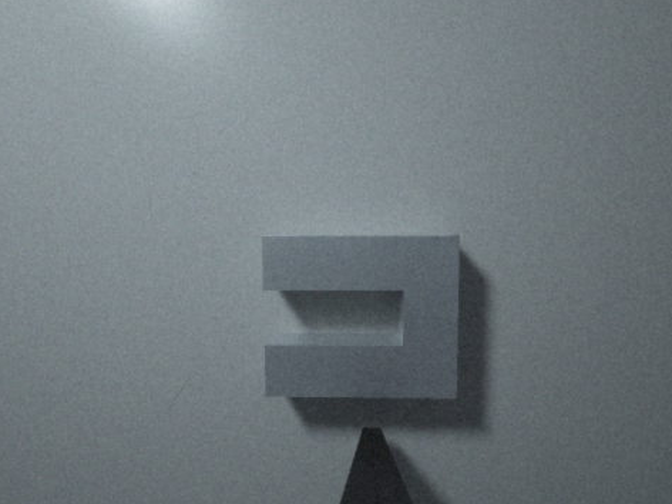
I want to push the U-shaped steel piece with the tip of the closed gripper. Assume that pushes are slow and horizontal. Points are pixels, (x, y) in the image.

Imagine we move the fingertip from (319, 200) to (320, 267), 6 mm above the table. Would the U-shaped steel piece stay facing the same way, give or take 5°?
No
